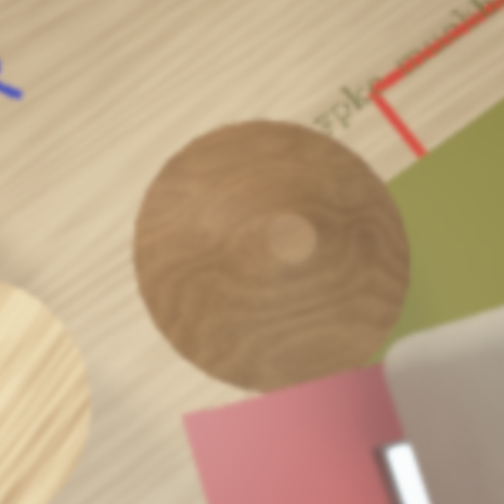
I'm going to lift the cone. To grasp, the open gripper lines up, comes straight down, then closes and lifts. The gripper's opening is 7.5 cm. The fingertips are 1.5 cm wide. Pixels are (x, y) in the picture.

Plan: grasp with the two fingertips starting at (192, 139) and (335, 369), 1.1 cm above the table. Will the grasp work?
No
